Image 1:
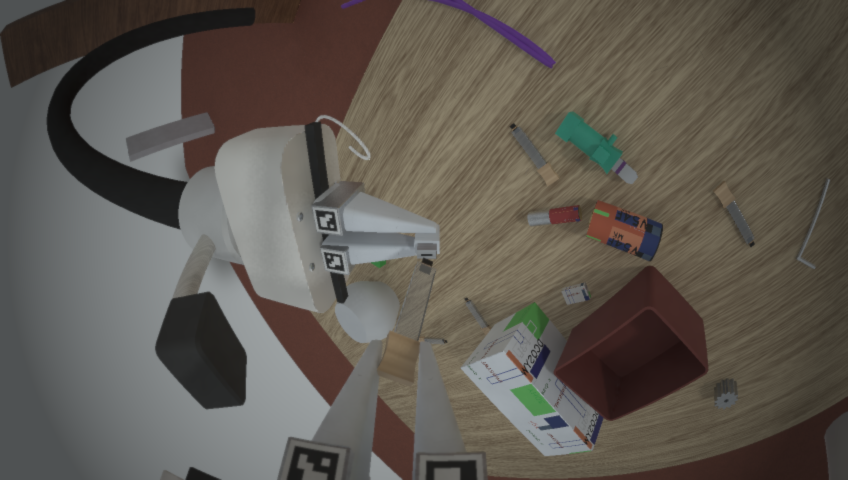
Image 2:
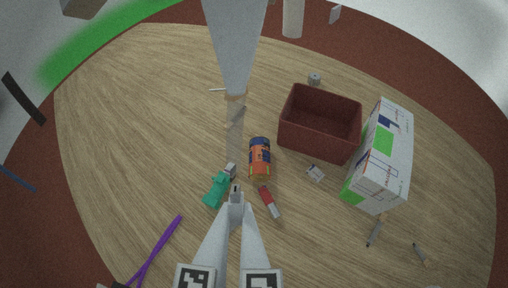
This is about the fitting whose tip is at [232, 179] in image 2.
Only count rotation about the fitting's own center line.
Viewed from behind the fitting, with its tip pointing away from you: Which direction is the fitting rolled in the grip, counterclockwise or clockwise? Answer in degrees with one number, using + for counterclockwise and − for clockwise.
-21
